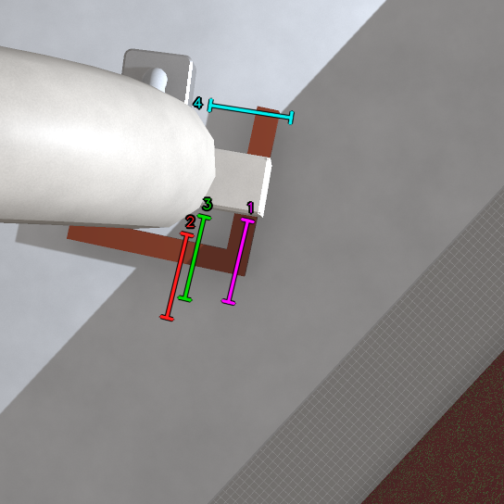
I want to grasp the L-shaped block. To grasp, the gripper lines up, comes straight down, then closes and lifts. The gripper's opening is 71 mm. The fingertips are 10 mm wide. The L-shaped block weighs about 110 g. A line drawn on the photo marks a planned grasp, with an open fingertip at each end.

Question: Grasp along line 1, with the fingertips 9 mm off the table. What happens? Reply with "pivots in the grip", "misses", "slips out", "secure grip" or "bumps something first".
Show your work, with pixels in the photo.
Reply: Open fingertips: [228, 302] and [247, 220]
Way in: a finger hits the L-shaped block at [242, 219].
Answer: bumps something first
